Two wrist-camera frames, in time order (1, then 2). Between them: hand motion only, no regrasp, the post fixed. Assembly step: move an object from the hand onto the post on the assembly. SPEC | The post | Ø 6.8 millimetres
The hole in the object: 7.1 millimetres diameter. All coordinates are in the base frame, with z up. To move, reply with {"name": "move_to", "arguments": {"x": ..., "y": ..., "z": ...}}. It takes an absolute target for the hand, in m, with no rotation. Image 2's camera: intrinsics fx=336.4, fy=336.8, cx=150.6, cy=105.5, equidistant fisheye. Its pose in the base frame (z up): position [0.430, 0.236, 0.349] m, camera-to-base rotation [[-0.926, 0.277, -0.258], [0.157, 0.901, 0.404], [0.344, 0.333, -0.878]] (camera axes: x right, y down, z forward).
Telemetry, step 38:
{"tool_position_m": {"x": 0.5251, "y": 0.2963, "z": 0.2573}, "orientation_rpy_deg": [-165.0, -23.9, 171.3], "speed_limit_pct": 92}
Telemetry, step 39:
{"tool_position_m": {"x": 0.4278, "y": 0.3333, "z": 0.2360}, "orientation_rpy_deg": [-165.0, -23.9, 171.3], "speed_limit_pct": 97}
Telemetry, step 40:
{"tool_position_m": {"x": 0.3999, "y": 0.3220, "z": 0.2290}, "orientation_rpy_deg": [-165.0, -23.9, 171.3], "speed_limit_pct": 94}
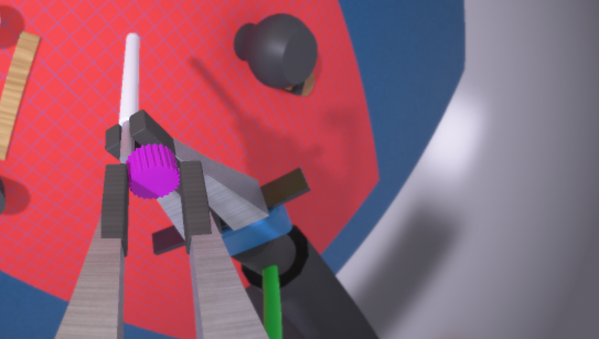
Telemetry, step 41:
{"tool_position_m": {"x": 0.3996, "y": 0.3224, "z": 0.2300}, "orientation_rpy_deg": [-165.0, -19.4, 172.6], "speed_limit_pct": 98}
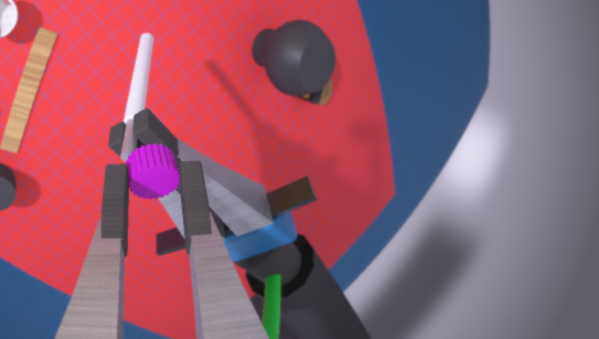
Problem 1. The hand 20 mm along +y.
{"name": "move_to", "arguments": {"x": 0.3996, "y": 0.3424, "z": 0.2300}}
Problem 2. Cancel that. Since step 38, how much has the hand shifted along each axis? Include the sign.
{"x": -0.1255, "y": 0.0261, "z": -0.0273}
